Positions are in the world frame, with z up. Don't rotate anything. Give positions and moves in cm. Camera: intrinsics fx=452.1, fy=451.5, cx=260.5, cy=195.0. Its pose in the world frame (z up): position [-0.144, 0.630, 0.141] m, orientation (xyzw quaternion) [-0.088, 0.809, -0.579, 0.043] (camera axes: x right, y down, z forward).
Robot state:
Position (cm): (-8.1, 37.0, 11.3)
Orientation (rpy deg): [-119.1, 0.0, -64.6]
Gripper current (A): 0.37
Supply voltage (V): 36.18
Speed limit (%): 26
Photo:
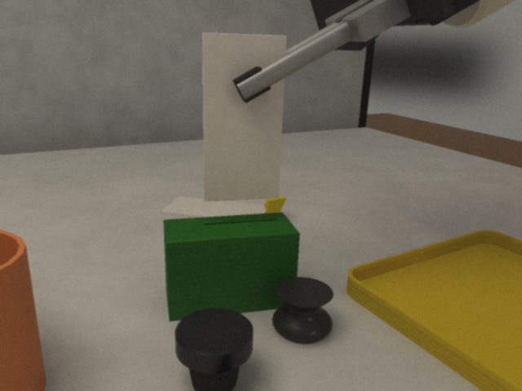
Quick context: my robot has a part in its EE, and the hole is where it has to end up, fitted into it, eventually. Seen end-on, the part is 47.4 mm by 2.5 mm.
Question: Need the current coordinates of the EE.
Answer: (-8.1, 37.0, 11.3)
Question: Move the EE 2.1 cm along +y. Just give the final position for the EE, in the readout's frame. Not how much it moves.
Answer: (-8.1, 39.1, 11.3)
